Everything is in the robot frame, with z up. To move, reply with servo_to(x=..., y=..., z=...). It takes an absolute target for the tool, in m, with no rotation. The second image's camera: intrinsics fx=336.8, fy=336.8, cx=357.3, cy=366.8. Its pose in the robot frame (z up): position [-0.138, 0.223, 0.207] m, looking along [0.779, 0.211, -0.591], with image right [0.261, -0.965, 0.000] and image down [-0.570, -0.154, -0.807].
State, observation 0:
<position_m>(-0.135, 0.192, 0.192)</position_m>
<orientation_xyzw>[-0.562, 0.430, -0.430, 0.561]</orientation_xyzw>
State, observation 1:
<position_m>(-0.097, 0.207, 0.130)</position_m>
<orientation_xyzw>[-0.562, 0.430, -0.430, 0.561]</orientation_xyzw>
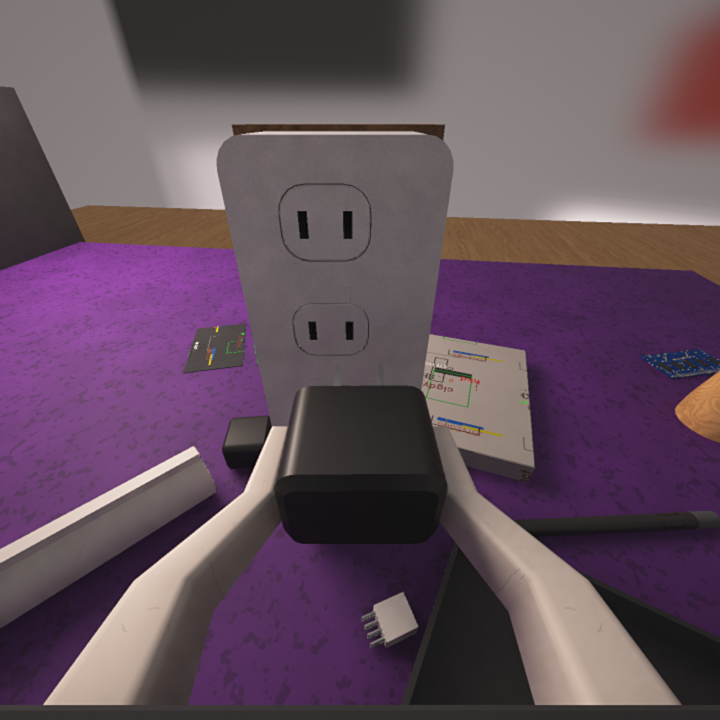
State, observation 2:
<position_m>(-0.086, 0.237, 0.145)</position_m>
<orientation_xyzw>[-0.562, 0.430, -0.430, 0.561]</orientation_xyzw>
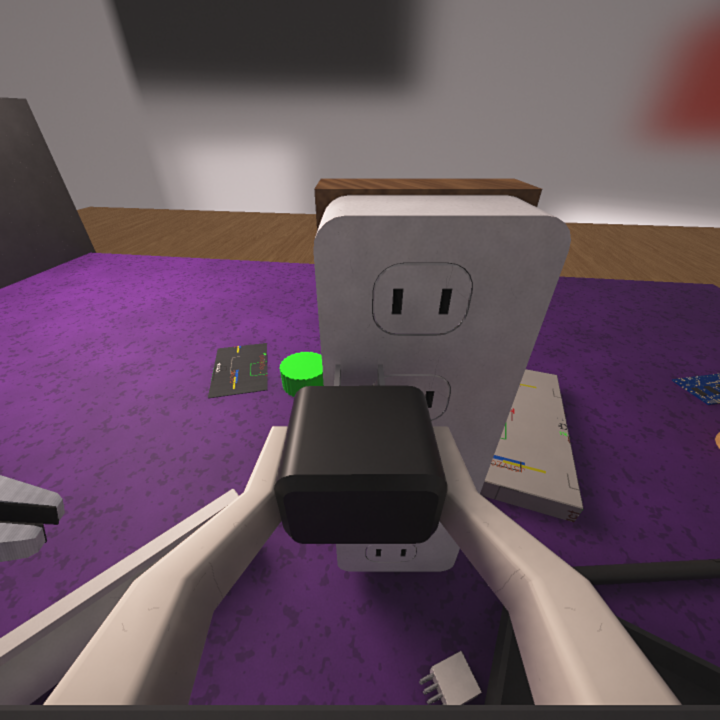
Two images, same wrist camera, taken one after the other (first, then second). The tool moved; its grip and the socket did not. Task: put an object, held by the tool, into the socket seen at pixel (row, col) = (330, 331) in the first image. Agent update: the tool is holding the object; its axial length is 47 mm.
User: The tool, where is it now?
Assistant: (-0.086, 0.237, 0.145)
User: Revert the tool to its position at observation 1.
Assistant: servo_to(x=-0.097, y=0.207, z=0.130)
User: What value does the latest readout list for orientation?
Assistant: [-0.562, 0.430, -0.430, 0.561]
